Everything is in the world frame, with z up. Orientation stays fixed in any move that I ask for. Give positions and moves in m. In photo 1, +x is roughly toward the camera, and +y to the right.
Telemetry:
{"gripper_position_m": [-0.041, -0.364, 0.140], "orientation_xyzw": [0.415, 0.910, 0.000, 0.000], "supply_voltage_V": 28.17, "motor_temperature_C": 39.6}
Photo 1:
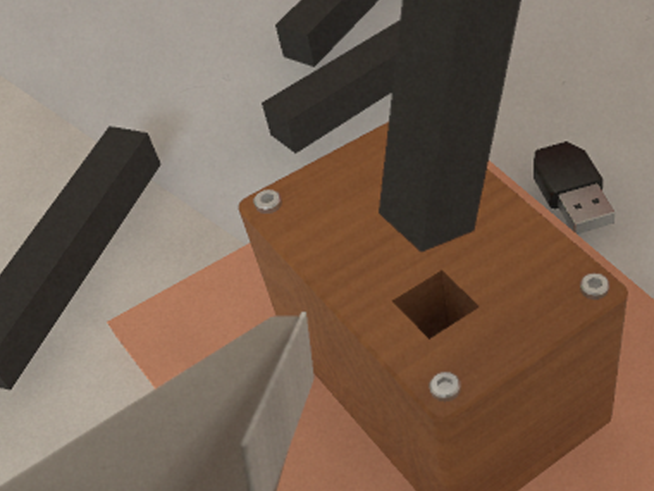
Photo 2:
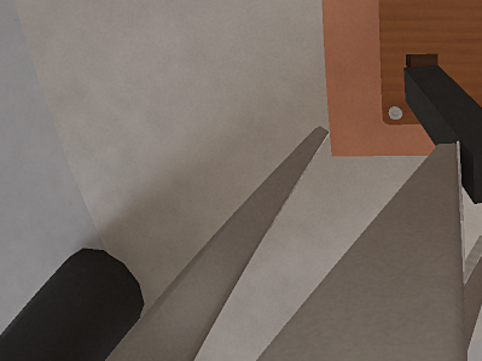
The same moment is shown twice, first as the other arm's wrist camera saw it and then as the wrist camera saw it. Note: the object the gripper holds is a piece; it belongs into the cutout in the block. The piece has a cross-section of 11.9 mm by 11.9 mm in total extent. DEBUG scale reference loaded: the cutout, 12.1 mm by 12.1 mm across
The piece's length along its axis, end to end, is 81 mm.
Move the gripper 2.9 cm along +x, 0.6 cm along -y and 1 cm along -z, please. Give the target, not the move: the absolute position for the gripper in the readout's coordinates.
[-0.012, -0.370, 0.130]

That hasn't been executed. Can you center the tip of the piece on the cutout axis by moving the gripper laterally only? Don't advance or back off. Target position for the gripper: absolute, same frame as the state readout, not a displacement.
[-0.040, -0.364, 0.140]
